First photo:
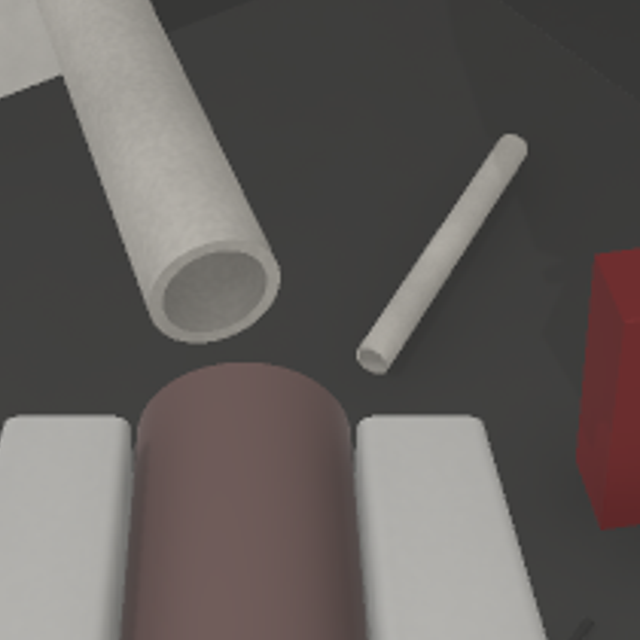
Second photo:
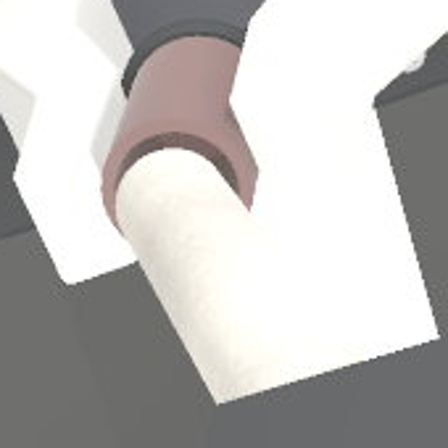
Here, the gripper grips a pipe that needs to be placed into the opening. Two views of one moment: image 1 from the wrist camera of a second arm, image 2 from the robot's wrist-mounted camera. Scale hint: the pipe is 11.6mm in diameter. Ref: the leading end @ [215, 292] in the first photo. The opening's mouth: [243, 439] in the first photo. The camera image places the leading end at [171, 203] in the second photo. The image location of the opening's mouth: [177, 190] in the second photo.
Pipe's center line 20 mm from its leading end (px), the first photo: [155, 152]
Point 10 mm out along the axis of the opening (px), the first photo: [243, 350]
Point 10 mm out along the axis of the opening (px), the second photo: [167, 227]
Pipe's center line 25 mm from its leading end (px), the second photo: [212, 266]
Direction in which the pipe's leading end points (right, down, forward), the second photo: [-0.26, -0.22, 0.94]
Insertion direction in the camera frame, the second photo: [0.00, -0.38, 0.92]
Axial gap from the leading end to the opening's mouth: 13 mm
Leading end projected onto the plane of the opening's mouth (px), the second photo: [185, 155]
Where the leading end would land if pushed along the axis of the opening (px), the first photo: [212, 408]

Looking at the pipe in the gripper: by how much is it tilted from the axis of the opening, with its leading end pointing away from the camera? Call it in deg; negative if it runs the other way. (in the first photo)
+3

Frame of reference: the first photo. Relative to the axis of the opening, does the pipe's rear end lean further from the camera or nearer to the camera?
Nearer

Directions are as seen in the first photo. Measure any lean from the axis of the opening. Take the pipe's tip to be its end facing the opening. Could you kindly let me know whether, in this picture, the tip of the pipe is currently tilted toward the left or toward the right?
The tip is tilted toward the right.

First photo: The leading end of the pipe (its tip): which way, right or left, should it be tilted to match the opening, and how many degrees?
Left, 18°

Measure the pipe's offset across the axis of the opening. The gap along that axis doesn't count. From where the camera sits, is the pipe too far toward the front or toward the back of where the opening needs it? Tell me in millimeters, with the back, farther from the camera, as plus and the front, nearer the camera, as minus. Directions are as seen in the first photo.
-3 mm

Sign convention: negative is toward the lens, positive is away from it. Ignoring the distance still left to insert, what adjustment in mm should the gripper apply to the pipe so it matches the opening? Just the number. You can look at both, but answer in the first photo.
3
